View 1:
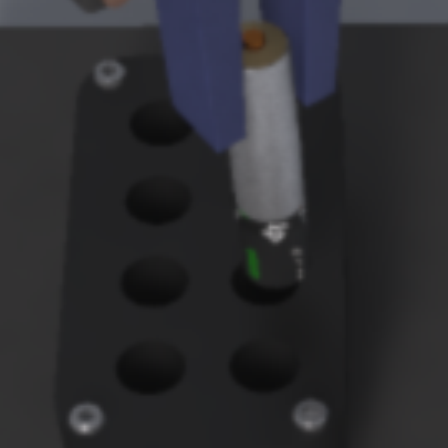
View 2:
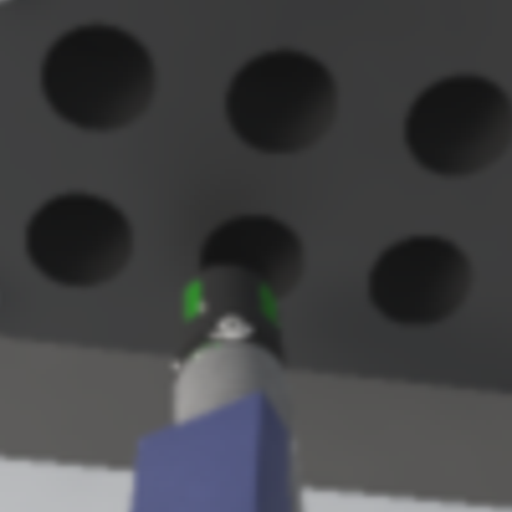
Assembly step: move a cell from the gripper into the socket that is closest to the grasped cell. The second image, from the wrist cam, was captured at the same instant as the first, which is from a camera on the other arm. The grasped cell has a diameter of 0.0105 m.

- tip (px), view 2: (225, 309)
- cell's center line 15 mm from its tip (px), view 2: (232, 390)
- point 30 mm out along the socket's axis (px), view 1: (253, 140)
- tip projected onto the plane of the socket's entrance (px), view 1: (279, 292)
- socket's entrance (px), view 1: (265, 280)
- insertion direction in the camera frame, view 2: [-0.05, -0.60, 0.80]
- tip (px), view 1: (277, 264)
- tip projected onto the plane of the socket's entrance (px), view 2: (223, 277)
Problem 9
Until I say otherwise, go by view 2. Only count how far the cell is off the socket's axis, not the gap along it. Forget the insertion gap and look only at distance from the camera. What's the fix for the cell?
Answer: Move it toward the camera.
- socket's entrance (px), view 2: (252, 261)
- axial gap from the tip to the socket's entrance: 6 mm
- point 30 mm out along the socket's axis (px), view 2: (269, 430)
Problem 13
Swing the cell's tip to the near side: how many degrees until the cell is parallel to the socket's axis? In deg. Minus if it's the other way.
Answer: 1
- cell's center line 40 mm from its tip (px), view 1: (255, 66)
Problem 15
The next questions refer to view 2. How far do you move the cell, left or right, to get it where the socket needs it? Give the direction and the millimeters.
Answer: 3 mm right
